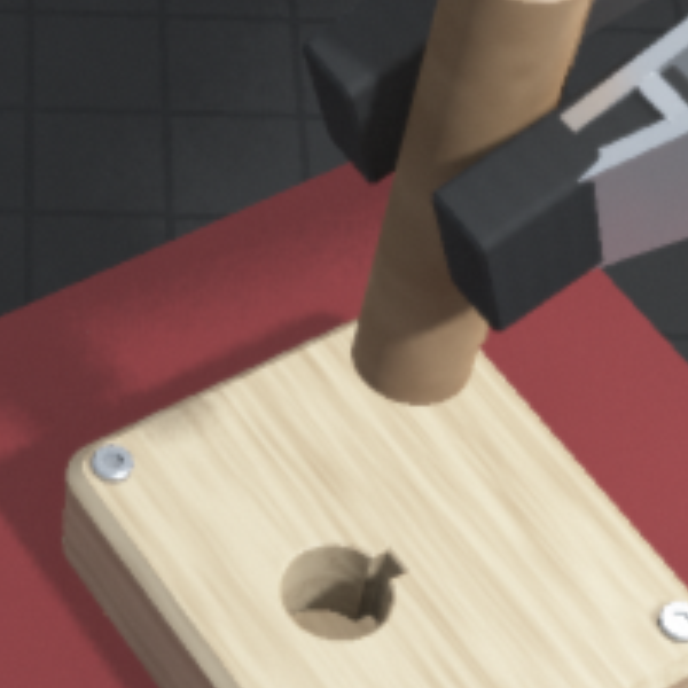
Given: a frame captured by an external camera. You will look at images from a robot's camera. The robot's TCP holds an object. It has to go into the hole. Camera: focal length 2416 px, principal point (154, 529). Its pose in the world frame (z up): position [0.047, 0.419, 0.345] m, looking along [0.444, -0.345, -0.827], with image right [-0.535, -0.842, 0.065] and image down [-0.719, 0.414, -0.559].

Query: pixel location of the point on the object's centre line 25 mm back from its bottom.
(454, 204)
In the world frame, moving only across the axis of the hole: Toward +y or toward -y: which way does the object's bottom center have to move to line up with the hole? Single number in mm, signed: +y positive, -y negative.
7
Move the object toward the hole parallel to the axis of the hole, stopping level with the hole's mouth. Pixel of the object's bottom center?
(364, 548)
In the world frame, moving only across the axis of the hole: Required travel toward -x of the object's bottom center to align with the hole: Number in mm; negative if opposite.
3
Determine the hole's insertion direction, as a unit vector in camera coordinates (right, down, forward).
[-0.06, 0.56, 0.83]
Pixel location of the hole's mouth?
(336, 590)
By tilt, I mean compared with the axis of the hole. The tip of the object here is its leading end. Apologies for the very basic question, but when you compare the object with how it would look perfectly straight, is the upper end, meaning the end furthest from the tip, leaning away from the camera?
Yes
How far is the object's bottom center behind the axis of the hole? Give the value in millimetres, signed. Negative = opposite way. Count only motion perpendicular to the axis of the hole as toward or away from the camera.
7
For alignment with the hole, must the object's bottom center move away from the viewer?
No
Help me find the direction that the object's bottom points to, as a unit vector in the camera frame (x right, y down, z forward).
[-0.10, 0.59, 0.80]
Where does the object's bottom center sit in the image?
(410, 363)
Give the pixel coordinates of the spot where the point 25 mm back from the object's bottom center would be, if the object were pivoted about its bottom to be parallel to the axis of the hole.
(447, 212)
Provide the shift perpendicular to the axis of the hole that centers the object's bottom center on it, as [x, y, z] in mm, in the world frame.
[-3.3, 6.5, 0.0]
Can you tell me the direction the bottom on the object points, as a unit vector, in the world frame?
[-0.02, 0.05, -1.00]
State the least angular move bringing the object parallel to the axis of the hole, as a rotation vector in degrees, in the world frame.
[-3, -1, 0]
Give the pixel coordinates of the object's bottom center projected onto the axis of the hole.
(379, 407)
